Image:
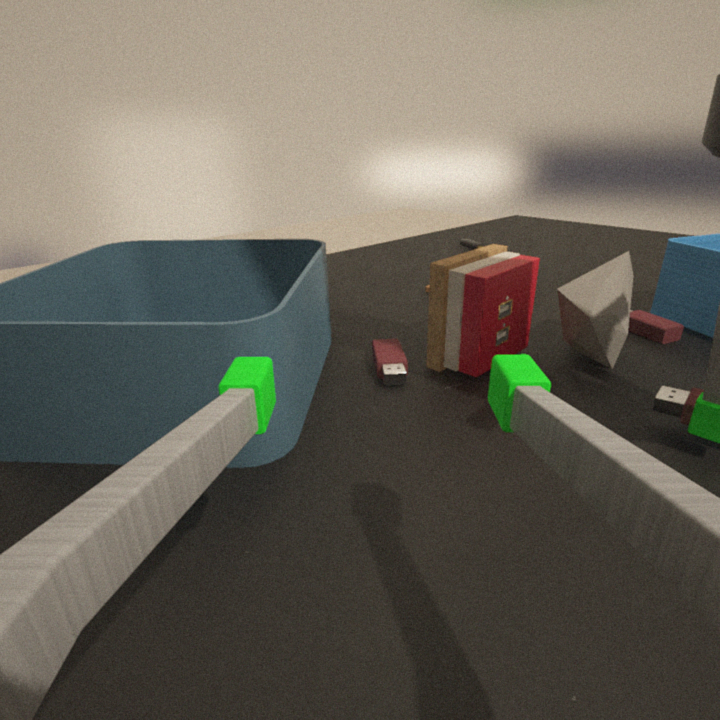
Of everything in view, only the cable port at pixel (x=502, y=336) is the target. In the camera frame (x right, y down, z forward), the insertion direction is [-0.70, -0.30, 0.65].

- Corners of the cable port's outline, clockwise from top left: (497, 332), (508, 326), (507, 339), (495, 345)
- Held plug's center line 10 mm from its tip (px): (681, 403)
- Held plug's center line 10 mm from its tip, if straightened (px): (681, 405)

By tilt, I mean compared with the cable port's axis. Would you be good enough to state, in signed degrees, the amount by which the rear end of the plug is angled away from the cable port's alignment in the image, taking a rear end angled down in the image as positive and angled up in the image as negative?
-4°

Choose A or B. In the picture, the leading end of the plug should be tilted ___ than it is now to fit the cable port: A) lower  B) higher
B
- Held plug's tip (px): (657, 398)
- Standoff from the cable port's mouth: 83.2 mm
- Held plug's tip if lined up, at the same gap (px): (661, 381)

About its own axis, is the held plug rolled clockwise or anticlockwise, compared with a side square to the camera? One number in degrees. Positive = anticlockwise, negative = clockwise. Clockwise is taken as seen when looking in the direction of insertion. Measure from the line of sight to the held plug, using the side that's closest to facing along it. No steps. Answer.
31

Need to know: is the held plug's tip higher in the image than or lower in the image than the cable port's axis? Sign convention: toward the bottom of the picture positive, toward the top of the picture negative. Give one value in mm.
7.9

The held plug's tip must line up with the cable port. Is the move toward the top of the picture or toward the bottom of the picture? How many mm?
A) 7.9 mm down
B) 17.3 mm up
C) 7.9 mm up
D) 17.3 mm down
C
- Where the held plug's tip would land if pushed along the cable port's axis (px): (500, 349)
